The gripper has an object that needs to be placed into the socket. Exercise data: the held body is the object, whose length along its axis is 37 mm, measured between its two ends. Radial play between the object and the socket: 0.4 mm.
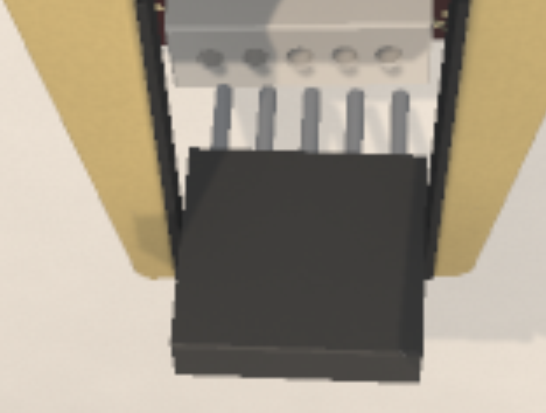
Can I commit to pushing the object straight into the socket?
Not yet. Turn the object 2 degrees counterclockwise, as seen from its rear end. Shift the object 1.5 mm left and 2.8 mm toward the camera. Then guide it straight in.
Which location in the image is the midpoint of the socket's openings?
(299, 58)
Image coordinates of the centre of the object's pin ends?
(312, 92)
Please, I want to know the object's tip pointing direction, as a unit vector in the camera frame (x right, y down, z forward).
[0.05, -0.92, 0.38]
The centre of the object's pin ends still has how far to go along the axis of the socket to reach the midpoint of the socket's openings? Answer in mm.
2.5 mm
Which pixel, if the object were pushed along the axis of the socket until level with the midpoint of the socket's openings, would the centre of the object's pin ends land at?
(312, 76)
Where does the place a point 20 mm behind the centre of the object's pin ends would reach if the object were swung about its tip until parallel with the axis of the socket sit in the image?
(308, 236)
